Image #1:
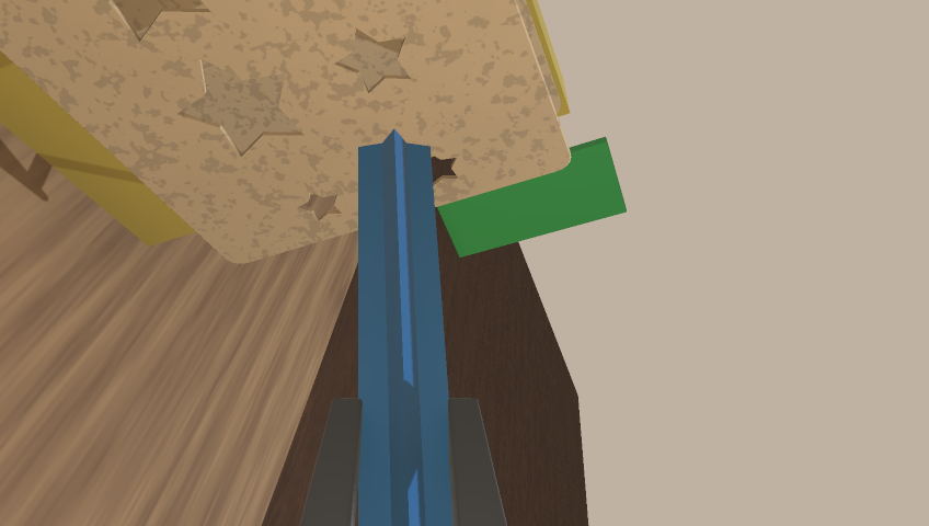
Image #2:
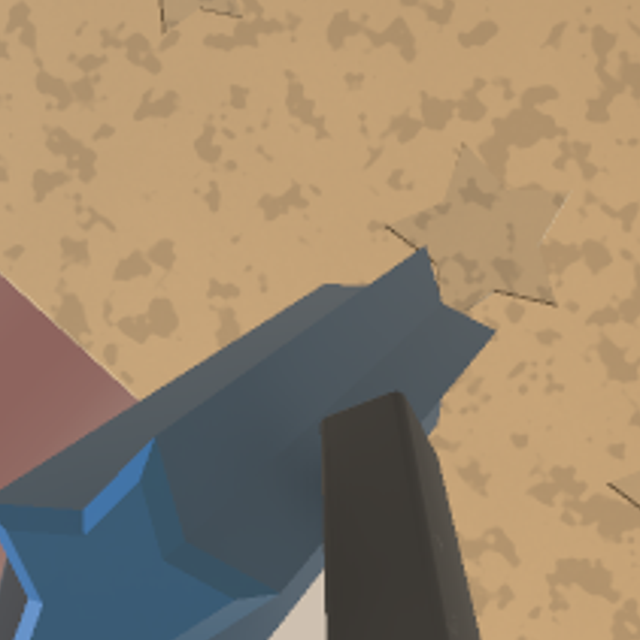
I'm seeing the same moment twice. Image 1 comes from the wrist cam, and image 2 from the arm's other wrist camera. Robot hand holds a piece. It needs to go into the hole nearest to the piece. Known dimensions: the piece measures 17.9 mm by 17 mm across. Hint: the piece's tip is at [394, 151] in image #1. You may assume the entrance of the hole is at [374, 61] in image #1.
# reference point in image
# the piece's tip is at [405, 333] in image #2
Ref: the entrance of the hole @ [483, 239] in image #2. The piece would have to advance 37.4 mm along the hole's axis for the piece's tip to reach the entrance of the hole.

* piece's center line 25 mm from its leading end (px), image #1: [397, 231]
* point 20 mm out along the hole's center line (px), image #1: [372, 106]
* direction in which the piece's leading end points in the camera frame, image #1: [-0.08, -0.84, 0.53]
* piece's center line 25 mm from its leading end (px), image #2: [355, 378]
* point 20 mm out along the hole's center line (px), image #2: [473, 273]
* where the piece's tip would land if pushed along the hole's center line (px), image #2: [434, 259]
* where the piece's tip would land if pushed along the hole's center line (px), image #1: [396, 61]

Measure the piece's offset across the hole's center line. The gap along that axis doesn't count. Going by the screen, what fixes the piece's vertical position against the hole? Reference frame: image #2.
Bring it higher

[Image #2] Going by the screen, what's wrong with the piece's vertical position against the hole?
It's low

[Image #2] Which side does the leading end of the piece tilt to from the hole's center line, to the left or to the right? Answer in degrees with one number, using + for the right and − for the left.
5

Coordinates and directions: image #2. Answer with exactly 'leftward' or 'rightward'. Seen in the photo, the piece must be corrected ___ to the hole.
rightward

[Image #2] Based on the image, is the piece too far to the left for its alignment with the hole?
Yes

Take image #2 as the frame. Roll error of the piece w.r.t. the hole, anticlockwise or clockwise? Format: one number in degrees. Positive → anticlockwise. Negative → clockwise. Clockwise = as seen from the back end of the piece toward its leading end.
-25

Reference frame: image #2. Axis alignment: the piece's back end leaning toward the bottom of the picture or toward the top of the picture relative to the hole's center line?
up

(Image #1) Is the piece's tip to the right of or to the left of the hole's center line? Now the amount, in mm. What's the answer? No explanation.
6.3 mm right

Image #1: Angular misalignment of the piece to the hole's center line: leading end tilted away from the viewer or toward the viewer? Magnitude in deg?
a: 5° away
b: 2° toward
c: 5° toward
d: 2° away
c
